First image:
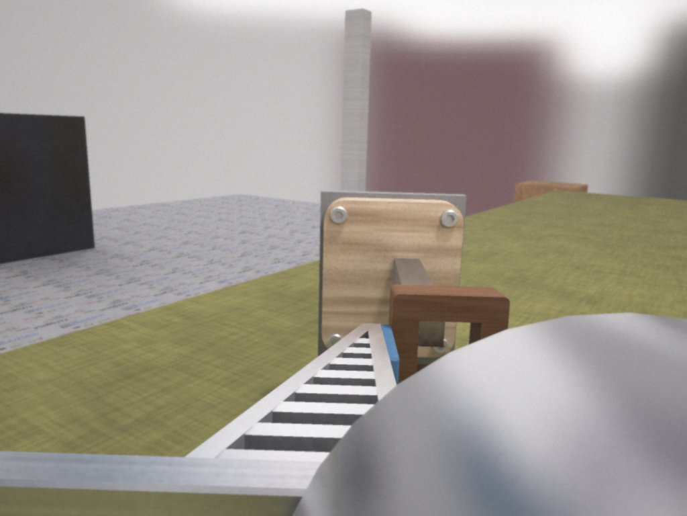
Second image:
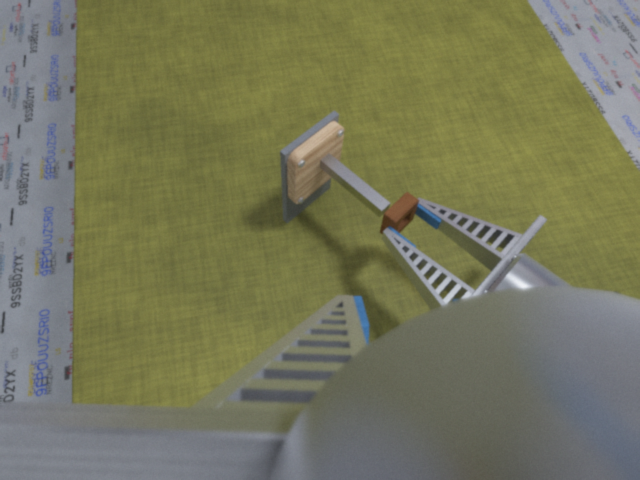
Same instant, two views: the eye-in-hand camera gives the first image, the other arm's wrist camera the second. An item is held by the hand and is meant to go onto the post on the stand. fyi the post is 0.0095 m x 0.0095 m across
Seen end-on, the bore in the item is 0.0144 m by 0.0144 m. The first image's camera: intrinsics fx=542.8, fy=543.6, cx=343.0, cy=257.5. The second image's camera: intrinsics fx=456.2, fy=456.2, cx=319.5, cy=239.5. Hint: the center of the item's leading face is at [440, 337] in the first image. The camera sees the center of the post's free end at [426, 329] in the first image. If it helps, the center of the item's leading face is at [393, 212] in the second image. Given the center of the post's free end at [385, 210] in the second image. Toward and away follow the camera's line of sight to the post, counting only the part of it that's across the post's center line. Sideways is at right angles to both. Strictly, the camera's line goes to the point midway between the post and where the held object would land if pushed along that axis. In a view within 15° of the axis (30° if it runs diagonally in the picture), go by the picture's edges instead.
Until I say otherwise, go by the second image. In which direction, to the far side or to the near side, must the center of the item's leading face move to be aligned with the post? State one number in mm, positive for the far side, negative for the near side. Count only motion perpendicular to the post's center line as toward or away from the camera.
-1.6

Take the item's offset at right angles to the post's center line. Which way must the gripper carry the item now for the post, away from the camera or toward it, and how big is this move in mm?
Toward the camera, 1.6 mm.

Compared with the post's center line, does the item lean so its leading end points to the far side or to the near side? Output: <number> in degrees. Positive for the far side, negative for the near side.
3

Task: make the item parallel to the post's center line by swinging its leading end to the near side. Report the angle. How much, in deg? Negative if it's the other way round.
3

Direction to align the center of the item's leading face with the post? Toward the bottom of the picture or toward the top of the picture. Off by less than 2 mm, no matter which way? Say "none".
down
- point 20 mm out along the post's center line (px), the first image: [437, 360]
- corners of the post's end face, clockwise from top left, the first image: [409, 311], [445, 312], [443, 347], [407, 346]
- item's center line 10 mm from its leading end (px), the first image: [447, 350]
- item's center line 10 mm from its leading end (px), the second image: [403, 220]
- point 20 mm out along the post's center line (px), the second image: [405, 227]
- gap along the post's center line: 5.2 mm
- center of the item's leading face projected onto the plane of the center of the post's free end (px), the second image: [387, 207]
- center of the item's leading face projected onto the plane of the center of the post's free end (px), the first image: [437, 330]

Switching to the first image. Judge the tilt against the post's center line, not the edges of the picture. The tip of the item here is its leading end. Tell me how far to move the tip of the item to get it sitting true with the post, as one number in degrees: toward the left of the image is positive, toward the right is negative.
-2°

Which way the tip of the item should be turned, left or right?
It should be turned to the right.

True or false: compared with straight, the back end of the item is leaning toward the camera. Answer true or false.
true

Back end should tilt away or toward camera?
away

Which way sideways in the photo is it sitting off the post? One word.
right

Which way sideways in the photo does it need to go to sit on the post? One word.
left
